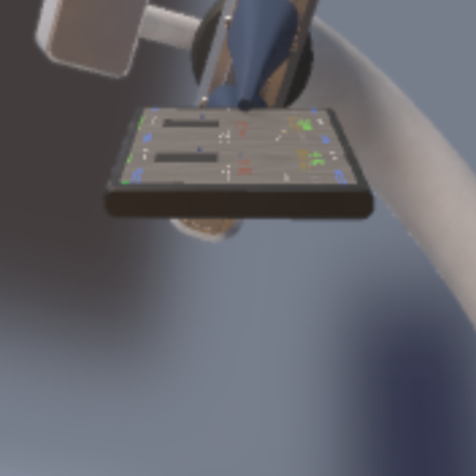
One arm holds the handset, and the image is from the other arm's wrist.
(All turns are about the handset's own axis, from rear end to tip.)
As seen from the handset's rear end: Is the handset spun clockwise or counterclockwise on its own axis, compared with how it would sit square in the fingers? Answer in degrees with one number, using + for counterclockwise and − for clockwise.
-18

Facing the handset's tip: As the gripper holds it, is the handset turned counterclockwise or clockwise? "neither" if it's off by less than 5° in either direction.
counterclockwise

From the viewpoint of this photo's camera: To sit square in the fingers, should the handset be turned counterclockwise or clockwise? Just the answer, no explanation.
clockwise

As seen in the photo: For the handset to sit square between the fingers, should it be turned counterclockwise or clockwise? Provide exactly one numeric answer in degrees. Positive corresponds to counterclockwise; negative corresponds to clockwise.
-18
